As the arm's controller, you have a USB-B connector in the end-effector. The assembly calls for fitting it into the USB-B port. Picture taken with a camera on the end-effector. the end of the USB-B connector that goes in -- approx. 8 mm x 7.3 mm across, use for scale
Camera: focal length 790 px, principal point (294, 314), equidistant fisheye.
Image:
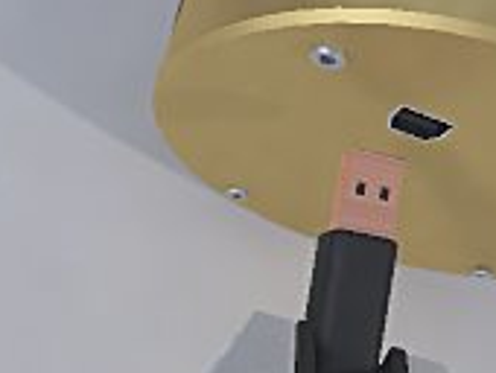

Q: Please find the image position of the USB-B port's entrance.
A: (418, 125)
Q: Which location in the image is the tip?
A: (370, 156)
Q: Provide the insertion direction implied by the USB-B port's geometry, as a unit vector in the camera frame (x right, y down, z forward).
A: [0.23, -0.95, 0.20]
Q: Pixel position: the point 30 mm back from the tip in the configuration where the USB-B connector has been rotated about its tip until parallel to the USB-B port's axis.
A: (324, 357)
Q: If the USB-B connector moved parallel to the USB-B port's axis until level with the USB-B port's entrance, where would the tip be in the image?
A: (380, 110)
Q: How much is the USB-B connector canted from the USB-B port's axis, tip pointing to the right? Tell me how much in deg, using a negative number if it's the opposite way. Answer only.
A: -4
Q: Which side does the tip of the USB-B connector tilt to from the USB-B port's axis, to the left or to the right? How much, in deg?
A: left, 4°
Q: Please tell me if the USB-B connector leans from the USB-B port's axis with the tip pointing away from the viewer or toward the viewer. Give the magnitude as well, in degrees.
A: toward, 11°
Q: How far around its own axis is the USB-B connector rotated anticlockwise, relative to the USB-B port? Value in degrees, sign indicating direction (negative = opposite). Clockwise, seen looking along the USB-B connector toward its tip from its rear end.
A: 0
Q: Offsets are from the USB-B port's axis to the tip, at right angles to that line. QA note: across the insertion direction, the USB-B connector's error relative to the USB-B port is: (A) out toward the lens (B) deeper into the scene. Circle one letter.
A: A
